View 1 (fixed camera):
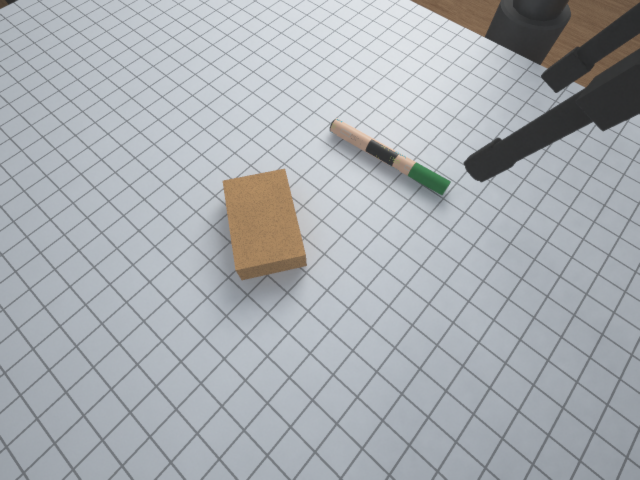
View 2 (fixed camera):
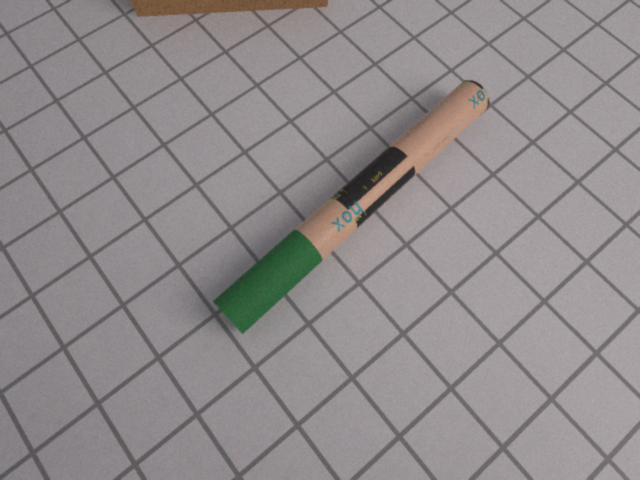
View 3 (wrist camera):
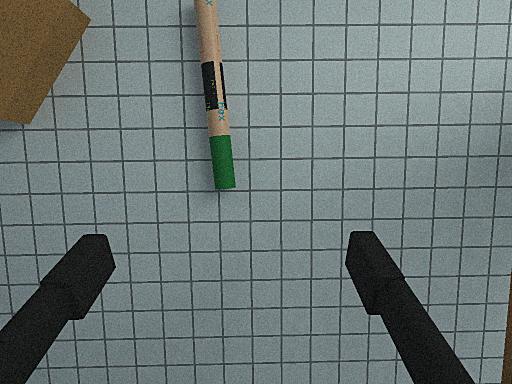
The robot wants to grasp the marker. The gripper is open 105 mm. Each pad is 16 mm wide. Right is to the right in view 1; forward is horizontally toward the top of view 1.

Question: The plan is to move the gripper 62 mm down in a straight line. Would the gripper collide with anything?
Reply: No
